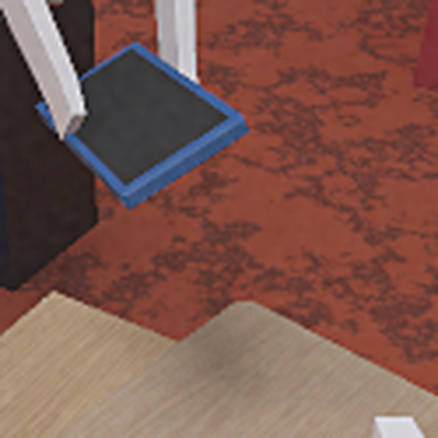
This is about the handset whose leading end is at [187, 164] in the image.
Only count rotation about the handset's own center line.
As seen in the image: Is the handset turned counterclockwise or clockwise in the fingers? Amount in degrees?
counterclockwise, 28 degrees
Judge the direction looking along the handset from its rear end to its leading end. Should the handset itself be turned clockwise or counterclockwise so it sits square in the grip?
counterclockwise
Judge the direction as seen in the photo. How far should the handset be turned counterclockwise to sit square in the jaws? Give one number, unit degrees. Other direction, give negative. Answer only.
-28
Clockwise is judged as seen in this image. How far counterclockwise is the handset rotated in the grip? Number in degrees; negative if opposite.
28
